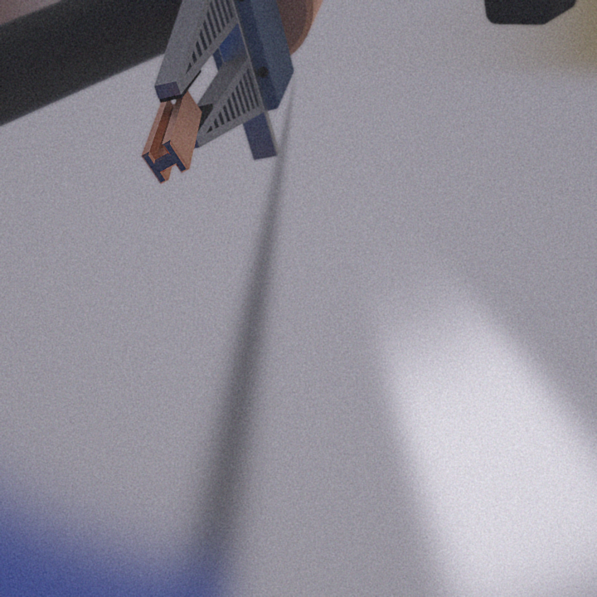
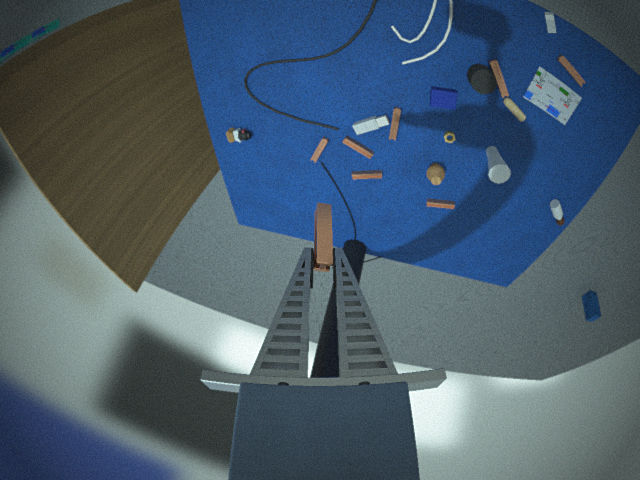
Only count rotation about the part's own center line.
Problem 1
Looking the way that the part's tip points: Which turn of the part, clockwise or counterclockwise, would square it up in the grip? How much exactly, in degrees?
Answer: counterclockwise, 13°
